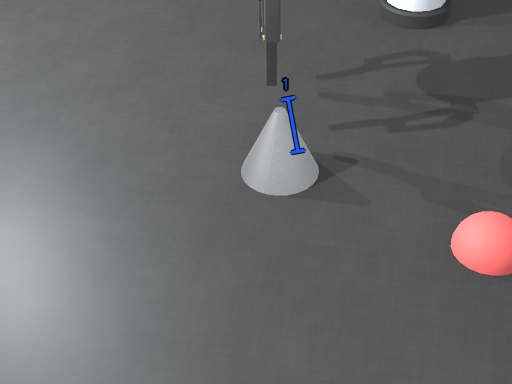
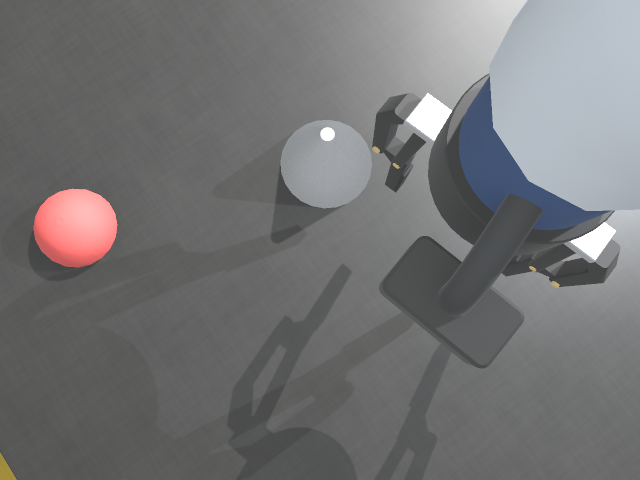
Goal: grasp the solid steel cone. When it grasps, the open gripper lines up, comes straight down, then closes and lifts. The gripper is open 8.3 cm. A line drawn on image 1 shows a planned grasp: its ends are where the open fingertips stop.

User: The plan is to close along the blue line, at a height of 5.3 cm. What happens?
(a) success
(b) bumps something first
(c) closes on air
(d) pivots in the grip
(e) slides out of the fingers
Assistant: e
